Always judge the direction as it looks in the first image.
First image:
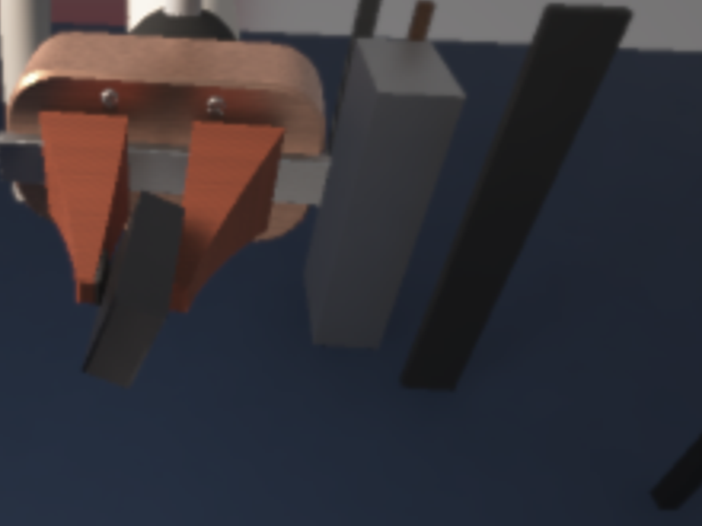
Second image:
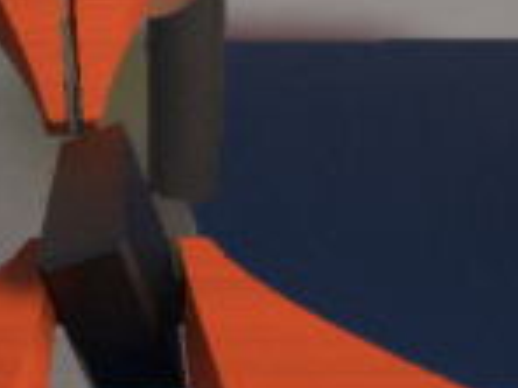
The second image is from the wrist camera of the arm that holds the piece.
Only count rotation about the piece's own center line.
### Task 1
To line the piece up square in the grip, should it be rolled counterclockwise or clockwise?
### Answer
Counterclockwise

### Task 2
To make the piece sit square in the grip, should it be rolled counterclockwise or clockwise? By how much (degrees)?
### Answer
Counterclockwise, 20.0°
